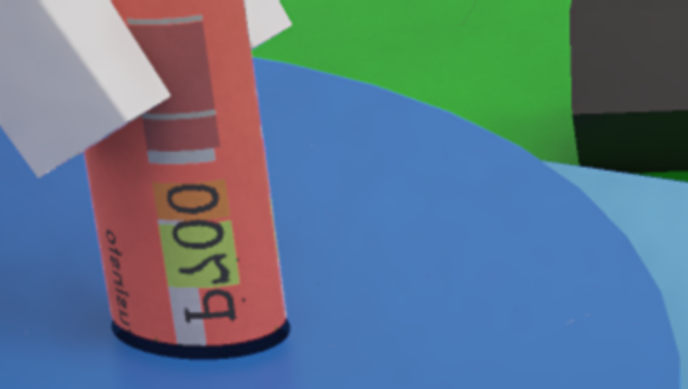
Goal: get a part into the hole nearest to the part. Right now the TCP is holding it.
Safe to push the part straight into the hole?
Yes. It's lined up and straight, so push it straight in.
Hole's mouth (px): (200, 326)
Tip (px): (198, 312)
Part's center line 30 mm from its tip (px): (157, 43)
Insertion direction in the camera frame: [0.06, 0.88, 0.47]
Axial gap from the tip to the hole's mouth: 2 mm
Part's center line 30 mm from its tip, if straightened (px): (157, 43)
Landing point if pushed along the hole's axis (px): (200, 326)
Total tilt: 0°
